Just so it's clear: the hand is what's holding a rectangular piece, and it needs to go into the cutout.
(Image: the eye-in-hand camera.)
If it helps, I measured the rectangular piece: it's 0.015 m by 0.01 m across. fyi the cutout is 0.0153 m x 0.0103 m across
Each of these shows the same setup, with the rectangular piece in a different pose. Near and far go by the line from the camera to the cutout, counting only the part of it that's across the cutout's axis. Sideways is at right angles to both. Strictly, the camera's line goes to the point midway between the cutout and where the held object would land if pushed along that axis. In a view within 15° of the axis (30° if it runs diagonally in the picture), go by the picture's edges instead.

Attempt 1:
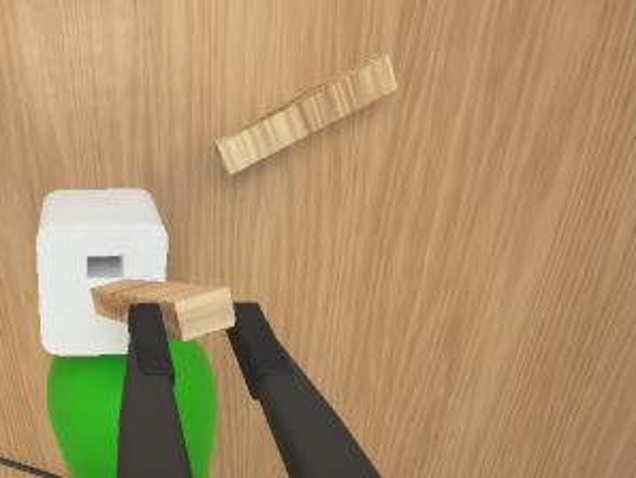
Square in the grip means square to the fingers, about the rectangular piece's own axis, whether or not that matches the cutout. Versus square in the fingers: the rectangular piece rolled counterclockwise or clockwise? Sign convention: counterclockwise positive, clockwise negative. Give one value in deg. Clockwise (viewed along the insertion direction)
13
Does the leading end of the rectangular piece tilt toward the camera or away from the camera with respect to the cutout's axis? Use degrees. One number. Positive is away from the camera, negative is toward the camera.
22
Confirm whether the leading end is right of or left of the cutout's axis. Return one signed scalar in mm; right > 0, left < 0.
1
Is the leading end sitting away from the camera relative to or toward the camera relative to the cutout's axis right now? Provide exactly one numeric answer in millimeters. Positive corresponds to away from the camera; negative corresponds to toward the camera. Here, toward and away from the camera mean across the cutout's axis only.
-2
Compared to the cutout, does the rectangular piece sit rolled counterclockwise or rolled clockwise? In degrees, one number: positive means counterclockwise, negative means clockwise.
10
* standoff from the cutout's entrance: 30 mm

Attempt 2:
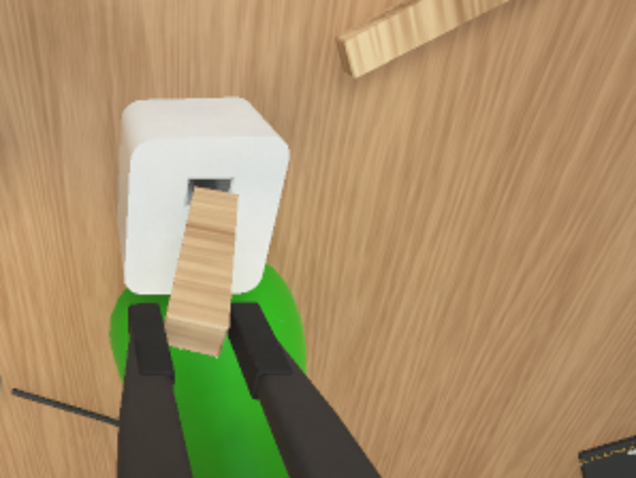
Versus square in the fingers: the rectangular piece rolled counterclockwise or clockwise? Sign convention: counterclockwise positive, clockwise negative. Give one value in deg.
-5
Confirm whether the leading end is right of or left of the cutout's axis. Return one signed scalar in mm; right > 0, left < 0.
0
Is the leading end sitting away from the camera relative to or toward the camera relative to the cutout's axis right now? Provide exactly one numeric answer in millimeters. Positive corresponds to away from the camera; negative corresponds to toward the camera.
0
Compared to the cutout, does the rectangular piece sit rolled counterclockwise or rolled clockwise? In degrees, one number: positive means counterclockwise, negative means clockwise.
-5
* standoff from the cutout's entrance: 8 mm

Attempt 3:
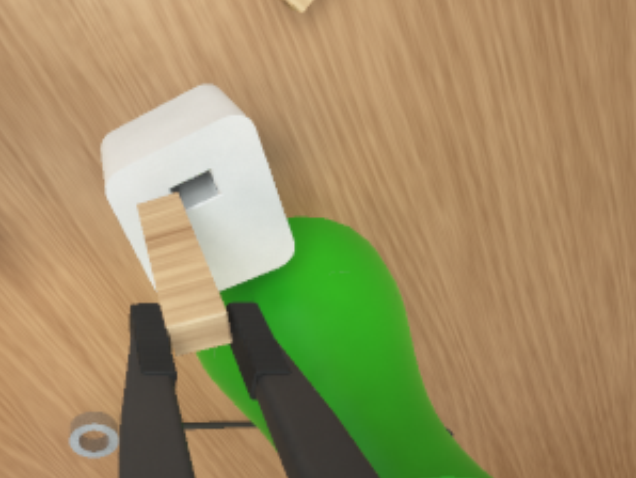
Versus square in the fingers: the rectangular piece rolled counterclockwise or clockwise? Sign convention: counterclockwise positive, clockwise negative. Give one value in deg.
17
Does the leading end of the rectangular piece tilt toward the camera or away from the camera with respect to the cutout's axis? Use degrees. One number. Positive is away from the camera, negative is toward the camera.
0
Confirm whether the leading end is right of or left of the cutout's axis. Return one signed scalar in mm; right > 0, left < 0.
-14
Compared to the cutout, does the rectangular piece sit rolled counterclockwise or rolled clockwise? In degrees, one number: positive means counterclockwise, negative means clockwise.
-10
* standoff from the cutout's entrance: 4 mm

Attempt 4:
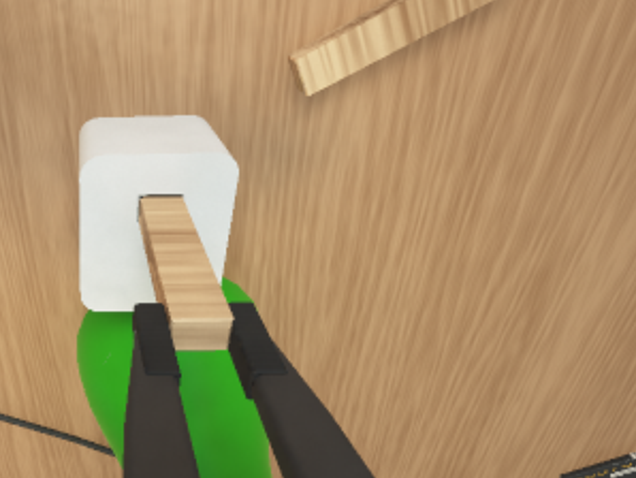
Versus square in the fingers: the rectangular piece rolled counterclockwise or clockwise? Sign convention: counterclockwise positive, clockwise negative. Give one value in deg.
0
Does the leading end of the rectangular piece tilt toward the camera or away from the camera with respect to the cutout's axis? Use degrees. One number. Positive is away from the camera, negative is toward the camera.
0
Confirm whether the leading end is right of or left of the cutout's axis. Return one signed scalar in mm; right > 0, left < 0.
0
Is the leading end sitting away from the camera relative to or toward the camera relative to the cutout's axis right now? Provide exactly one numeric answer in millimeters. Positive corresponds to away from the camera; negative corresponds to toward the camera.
0
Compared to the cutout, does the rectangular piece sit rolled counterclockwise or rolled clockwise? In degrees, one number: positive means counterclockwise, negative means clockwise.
0
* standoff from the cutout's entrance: 0 mm

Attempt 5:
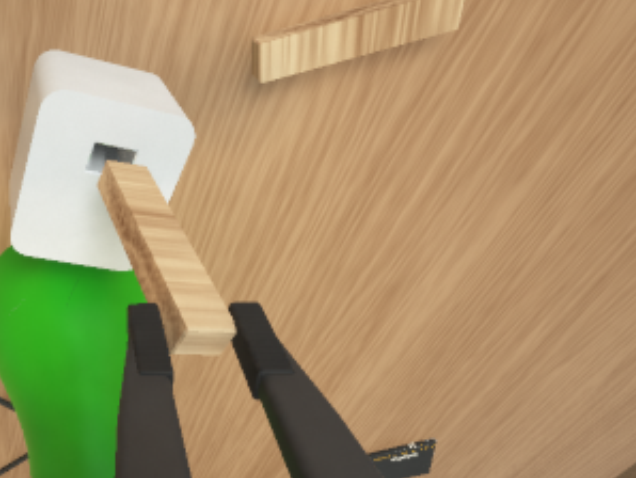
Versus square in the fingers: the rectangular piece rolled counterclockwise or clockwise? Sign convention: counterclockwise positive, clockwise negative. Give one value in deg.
-19
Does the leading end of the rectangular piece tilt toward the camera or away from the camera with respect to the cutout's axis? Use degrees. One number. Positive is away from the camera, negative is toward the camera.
-10
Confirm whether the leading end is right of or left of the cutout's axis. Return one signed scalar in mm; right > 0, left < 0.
2
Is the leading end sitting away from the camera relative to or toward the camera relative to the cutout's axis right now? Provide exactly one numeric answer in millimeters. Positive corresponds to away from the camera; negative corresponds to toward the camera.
2
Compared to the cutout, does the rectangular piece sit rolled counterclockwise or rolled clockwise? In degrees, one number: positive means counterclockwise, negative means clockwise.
-1
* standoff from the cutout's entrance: 8 mm

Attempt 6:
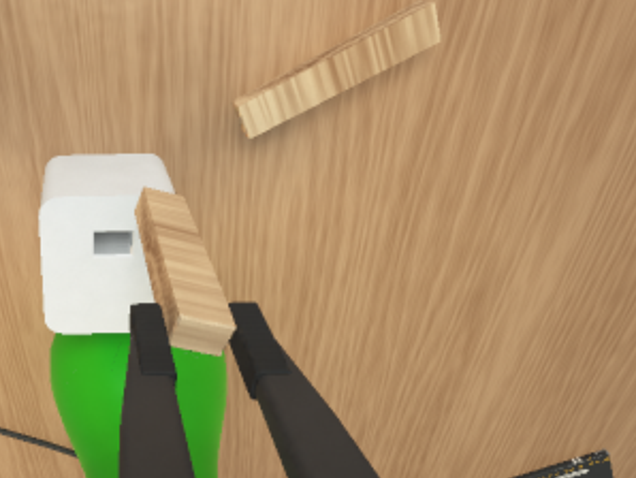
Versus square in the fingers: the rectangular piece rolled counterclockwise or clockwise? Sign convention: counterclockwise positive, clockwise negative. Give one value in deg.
-16
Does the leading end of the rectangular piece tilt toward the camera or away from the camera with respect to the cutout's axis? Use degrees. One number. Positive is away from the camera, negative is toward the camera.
-2
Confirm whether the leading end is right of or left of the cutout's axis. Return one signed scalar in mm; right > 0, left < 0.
20
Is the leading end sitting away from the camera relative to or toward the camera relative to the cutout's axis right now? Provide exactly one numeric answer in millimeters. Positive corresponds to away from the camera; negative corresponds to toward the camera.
-18
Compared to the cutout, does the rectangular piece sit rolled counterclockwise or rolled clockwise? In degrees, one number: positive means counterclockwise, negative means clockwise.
-16
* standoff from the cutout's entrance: 11 mm

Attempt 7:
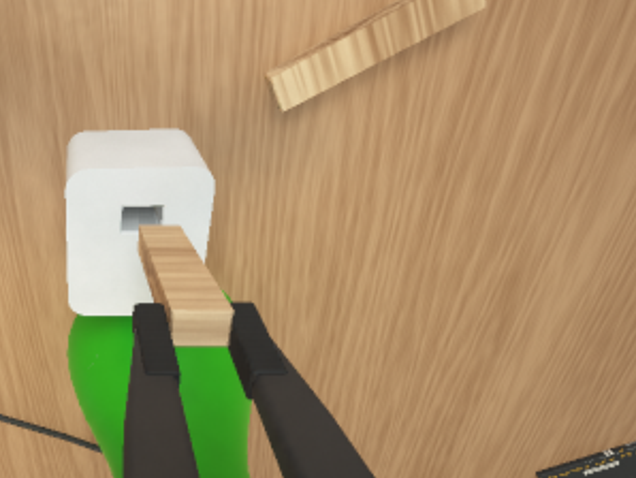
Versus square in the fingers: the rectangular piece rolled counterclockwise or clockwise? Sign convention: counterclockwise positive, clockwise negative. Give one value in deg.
-1
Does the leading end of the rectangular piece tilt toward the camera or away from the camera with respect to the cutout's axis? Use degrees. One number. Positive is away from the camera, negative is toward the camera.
9
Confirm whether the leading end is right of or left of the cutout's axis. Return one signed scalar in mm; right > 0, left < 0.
4
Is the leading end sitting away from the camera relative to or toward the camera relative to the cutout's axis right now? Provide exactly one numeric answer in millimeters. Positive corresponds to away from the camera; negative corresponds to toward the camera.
4
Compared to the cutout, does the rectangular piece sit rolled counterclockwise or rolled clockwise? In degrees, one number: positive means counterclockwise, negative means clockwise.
-1
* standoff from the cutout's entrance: 9 mm

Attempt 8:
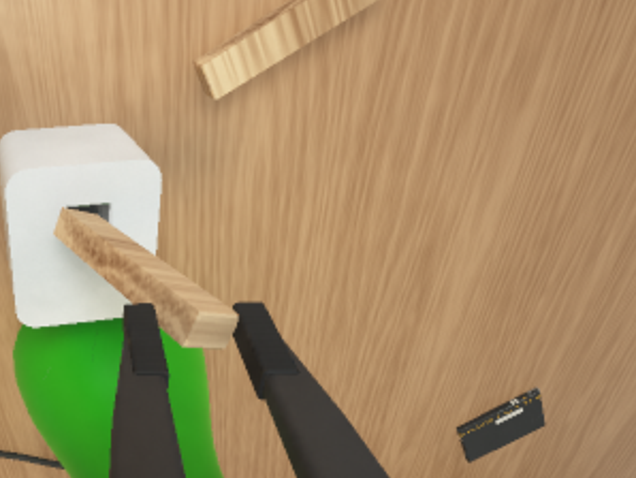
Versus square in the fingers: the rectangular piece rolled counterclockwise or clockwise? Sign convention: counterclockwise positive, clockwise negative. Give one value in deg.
-22
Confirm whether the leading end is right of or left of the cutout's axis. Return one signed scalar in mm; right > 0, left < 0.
-5
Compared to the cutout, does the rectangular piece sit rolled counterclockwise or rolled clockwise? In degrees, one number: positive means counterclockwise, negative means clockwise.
-23
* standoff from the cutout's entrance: 3 mm
